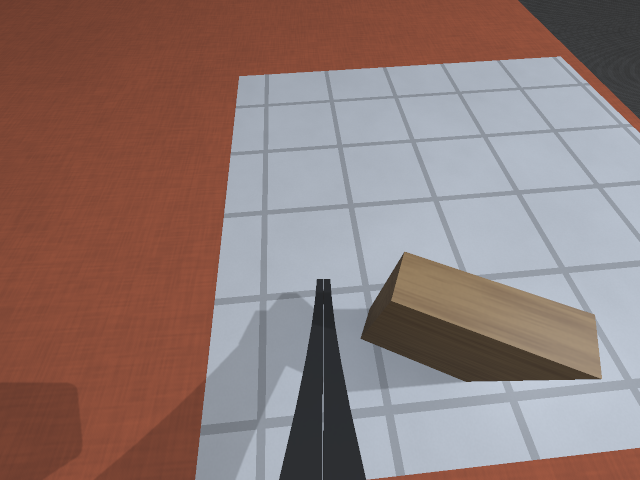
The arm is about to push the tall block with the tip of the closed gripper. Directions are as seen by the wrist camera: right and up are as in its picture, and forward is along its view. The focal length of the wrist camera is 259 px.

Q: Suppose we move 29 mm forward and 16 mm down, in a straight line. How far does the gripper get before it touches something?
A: About 9 mm
